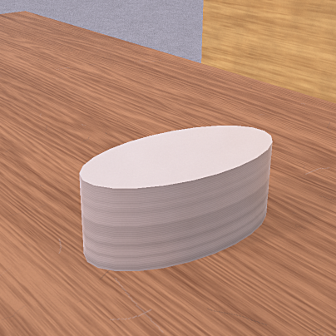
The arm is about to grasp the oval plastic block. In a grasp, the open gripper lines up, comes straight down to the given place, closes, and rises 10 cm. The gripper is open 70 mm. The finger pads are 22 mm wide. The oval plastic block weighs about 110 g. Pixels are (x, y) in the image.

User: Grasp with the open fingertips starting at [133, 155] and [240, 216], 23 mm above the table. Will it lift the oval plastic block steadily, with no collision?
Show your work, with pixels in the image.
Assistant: Way in: clear.
The fingers overlap it by 13 mm from their tips.
Width at the pads: 45 mm
Once gripped, the pads press on it head-on.
Weight: about 110 g
Center of mass: [181, 192], 1 mm horizontally from the middle of where it's gripped
The pads can hold that.
Answer: Yes
